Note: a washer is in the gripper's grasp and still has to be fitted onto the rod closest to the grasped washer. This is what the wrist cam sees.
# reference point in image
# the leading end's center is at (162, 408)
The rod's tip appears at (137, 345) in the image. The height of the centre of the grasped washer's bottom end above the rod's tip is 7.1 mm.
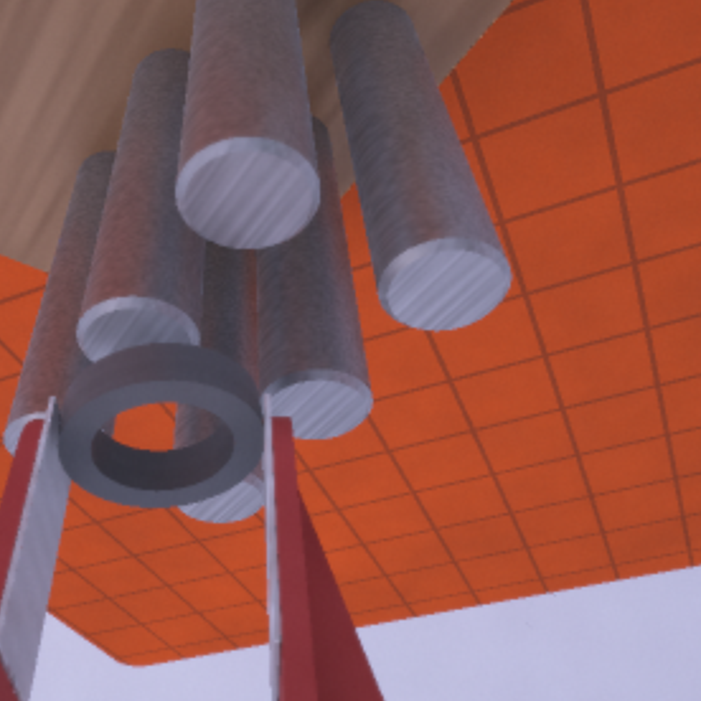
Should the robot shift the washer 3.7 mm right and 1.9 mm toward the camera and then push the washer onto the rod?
No. That move goes the wrong way. Swing the washer's back end 5.1° left and 3.4° away from the camera, pivoting on its leading end. Shift the washer 3.7 mm left and 1.9 mm toward the camera. Then guide it straight on.

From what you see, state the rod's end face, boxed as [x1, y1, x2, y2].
[83, 308, 191, 378]

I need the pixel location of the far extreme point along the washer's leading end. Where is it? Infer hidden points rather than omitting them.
(155, 467)

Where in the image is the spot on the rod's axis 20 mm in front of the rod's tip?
(115, 507)

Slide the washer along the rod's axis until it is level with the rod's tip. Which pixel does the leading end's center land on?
(167, 358)
